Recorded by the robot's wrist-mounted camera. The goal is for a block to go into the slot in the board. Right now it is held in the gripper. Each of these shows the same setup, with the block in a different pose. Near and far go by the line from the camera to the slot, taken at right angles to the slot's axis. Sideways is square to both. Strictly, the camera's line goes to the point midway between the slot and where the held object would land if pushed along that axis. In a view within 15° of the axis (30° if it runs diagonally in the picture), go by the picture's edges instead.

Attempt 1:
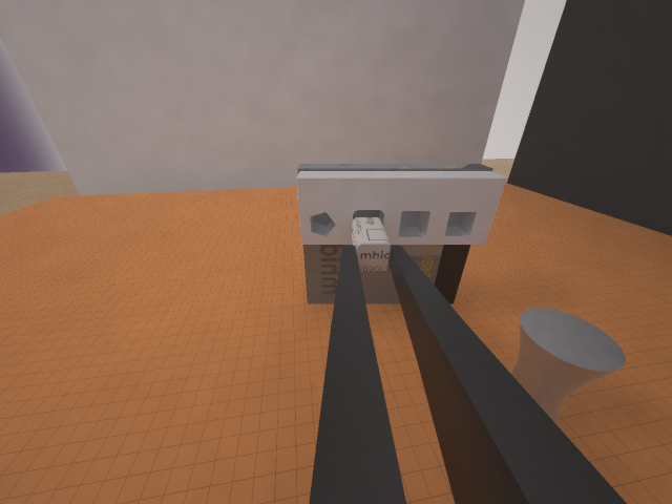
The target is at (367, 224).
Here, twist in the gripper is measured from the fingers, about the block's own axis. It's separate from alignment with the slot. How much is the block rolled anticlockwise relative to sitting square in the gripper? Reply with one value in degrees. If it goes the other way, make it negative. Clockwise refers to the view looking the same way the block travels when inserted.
0
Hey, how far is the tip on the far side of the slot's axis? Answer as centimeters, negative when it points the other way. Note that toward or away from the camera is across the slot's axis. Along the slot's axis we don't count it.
0.19
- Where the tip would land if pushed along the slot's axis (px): (365, 227)
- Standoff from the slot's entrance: 0.32 cm

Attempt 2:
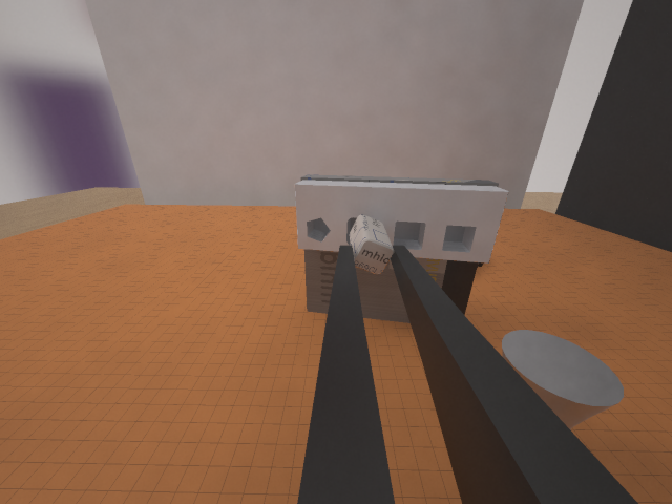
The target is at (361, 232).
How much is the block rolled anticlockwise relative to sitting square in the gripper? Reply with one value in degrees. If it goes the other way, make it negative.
-23
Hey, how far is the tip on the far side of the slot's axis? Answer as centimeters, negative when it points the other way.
-0.32
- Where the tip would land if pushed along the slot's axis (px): (366, 229)
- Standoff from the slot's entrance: 0.19 cm

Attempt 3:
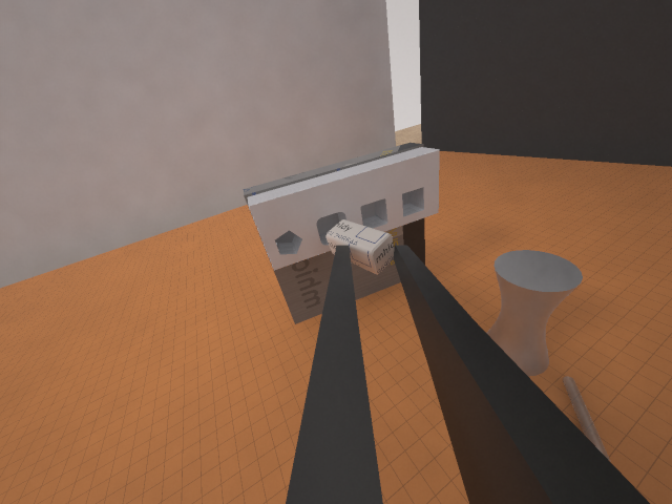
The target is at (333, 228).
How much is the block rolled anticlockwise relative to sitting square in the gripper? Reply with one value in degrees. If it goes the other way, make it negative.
23
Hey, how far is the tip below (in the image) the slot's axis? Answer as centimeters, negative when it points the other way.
0.19
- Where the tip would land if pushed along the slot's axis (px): (333, 231)
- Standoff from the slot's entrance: 0.92 cm

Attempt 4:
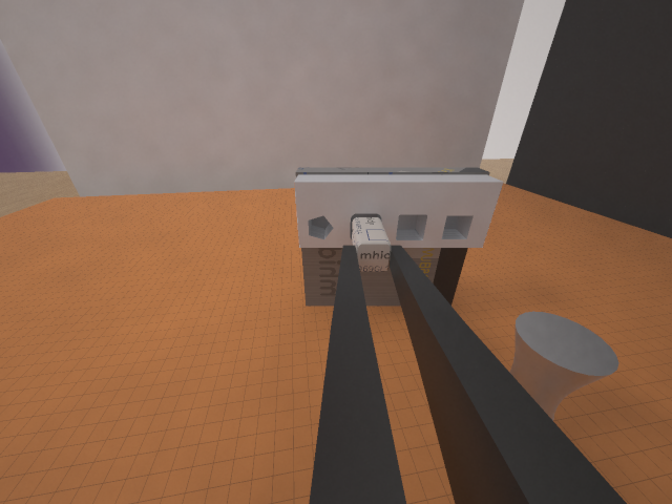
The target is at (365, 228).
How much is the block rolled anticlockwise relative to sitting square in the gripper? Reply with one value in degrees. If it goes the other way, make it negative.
0
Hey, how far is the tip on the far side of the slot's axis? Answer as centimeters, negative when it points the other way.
0.00
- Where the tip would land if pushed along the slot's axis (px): (365, 228)
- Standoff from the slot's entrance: 0.31 cm

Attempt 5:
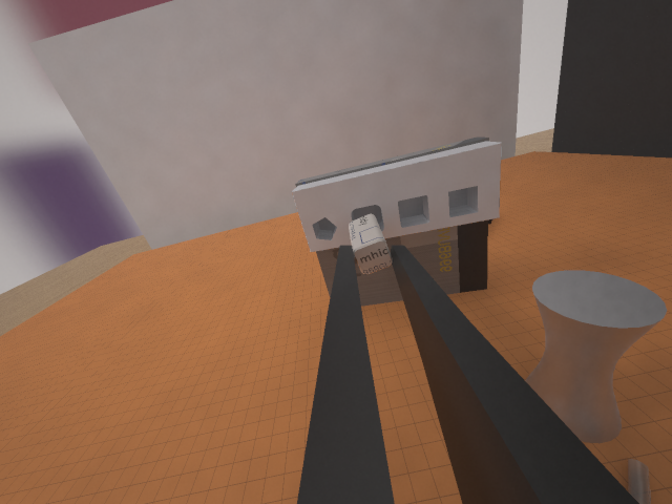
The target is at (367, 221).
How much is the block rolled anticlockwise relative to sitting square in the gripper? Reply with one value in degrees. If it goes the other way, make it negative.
24
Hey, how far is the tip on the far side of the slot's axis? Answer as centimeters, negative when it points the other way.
0.26
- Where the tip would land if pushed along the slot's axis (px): (364, 225)
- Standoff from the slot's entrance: 0.77 cm

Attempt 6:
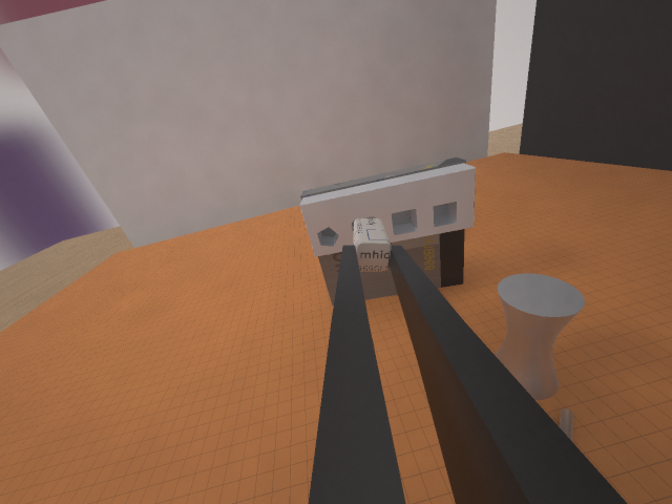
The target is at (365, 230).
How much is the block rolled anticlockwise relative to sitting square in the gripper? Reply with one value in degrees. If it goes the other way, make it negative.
0
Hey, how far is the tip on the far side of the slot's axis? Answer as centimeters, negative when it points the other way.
-1.22
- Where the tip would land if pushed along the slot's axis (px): (363, 215)
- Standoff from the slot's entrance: 3.00 cm

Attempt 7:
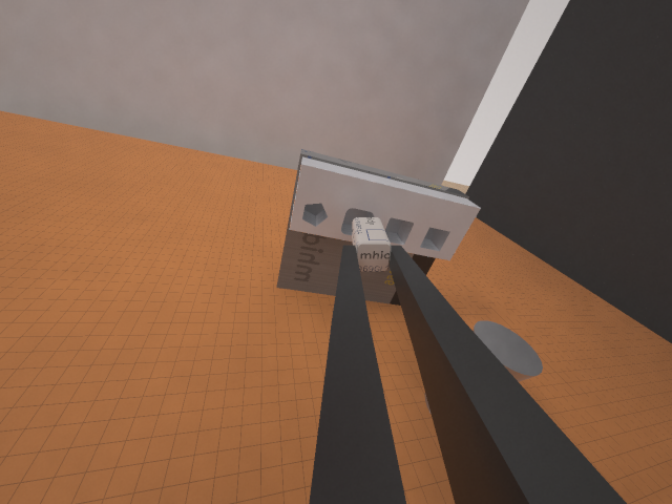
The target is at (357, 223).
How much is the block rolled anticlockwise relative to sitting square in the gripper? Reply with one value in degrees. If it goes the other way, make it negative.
0
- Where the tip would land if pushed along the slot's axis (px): (362, 221)
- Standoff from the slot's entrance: 1.22 cm

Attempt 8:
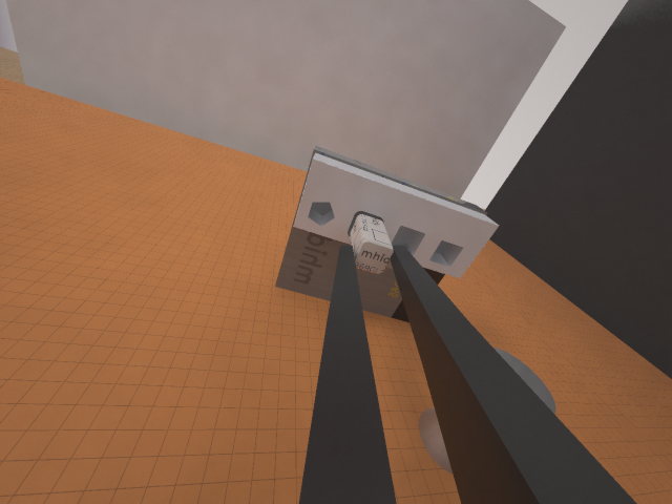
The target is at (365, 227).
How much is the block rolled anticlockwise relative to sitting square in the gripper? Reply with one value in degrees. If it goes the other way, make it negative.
-19
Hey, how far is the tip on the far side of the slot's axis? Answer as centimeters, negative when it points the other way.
0.03
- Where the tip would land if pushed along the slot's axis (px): (366, 227)
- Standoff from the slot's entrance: 0.19 cm
